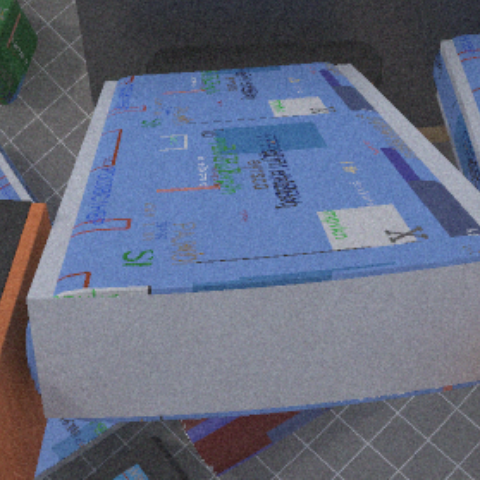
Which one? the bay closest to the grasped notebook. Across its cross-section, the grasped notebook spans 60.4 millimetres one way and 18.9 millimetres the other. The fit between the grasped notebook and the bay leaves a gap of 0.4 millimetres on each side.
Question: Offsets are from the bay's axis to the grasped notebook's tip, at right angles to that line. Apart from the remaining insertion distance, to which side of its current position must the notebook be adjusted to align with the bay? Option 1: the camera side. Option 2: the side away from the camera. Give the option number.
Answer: 2
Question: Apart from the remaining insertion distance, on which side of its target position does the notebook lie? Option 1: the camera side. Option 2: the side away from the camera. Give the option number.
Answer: 1
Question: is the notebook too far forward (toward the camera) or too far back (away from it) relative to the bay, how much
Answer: too far forward, 1.6 mm
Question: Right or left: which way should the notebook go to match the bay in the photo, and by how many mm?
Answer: Right, 8.7 mm
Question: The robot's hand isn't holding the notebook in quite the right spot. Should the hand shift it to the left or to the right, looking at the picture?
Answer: It should shift it to the right.
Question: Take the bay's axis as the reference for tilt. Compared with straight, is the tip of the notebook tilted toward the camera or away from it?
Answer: The tip is tilted 21.3° away from the camera.
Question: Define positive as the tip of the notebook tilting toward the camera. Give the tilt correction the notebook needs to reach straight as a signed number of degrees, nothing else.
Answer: 21.3
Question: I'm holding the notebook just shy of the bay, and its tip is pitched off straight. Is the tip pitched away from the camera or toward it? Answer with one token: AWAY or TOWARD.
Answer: AWAY
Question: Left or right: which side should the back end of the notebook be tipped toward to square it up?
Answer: Left
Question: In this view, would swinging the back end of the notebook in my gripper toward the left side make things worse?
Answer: No
